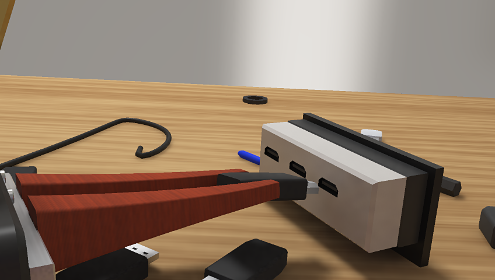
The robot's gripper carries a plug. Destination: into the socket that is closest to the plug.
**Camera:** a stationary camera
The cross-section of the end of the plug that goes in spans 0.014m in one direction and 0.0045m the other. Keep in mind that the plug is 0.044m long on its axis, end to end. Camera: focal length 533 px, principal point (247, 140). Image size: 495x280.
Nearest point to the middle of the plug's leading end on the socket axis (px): (314, 188)
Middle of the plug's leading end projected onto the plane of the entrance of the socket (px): (322, 183)
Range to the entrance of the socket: 24.4 cm
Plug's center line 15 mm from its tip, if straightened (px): (280, 190)
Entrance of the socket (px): (328, 186)
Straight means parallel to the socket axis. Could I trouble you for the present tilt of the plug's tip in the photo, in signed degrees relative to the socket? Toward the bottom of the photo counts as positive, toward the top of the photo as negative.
+6°
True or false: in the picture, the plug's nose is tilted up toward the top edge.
False
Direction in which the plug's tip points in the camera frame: [0.82, 0.04, 0.58]
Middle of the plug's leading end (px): (308, 185)
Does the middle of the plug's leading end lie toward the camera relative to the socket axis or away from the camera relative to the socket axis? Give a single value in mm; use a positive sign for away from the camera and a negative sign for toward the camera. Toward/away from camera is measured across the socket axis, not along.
4
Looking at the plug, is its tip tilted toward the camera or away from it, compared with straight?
away
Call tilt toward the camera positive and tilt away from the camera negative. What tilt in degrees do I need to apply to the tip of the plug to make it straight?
+9°
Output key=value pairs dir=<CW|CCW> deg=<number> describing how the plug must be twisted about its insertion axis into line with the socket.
dir=CW deg=10
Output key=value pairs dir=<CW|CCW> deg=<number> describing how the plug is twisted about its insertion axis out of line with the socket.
dir=CCW deg=10
